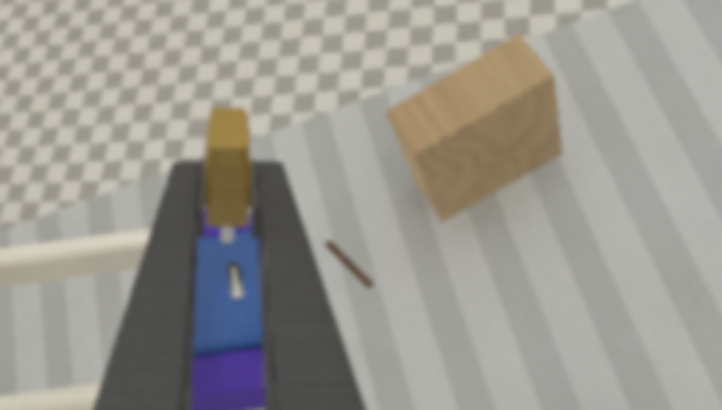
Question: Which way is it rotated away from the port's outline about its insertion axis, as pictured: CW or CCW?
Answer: CW

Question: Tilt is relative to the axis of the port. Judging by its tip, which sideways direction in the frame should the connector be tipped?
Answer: Right

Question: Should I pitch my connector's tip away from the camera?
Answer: Yes.

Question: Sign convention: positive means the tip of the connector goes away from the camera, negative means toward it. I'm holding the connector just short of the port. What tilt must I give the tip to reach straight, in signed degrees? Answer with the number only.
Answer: 6.9
